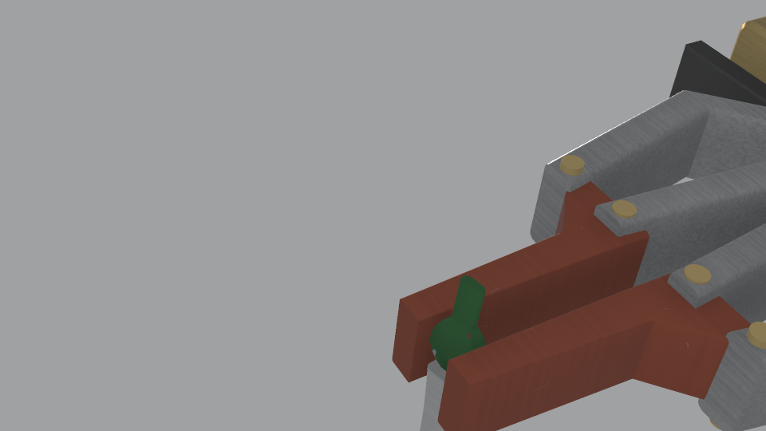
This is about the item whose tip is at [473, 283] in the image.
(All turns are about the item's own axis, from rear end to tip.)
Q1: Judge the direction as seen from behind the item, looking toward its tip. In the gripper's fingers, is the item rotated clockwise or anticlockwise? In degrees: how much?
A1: 12° clockwise
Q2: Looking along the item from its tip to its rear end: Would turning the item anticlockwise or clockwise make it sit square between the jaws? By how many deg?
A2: 12° clockwise
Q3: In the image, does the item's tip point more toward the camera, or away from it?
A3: Toward
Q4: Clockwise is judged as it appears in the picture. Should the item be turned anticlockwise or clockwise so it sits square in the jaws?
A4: Clockwise
